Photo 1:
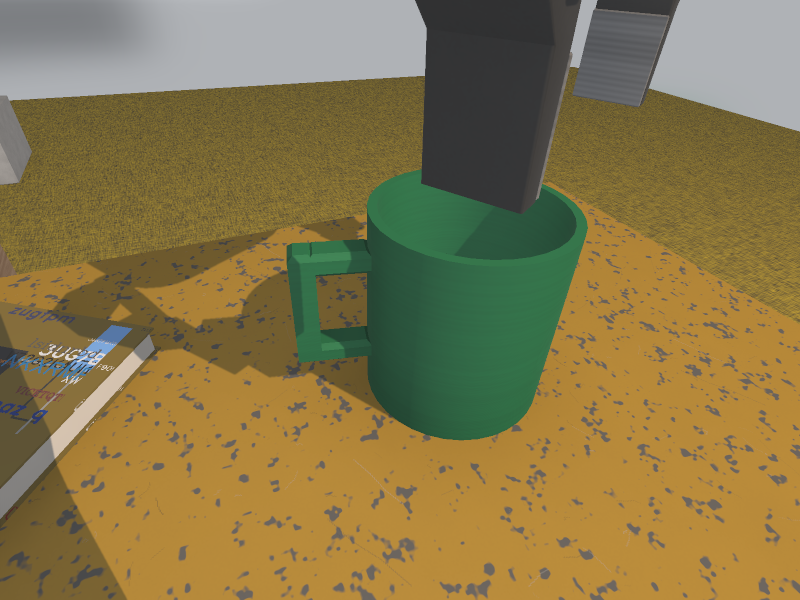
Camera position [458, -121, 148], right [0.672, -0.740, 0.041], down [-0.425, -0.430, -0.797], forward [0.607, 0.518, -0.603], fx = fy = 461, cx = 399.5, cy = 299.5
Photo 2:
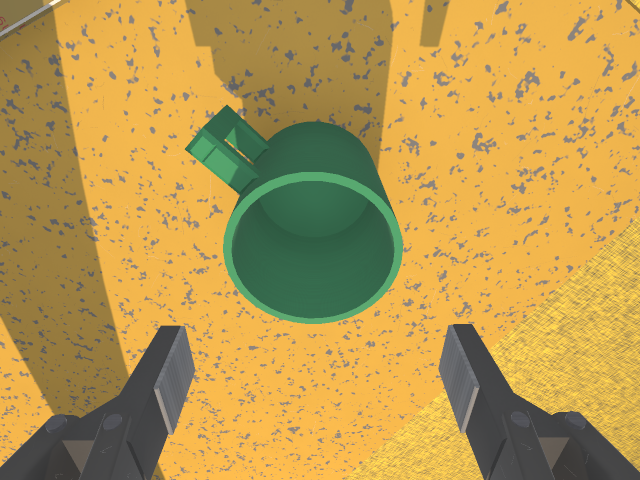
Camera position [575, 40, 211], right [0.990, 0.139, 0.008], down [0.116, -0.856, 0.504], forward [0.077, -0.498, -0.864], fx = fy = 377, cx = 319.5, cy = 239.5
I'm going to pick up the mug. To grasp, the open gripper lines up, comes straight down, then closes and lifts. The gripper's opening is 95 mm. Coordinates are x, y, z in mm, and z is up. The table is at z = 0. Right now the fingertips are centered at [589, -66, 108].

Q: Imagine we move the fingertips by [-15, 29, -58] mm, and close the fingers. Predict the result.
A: It's held firmly, and lifts cleanly.

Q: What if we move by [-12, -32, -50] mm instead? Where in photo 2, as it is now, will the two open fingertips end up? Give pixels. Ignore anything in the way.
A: [196, 318] and [375, 317]

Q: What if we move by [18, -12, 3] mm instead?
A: [235, 381] and [479, 380]

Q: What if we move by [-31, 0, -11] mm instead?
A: [117, 320] and [358, 319]

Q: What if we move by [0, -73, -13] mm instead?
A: [202, 432] and [391, 431]

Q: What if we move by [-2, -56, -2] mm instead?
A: [192, 433] and [401, 432]

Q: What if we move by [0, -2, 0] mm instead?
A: [190, 351] and [441, 350]

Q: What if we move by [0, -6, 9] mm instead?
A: [184, 380] and [445, 378]

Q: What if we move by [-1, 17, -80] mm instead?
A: [230, 213] and [407, 212]
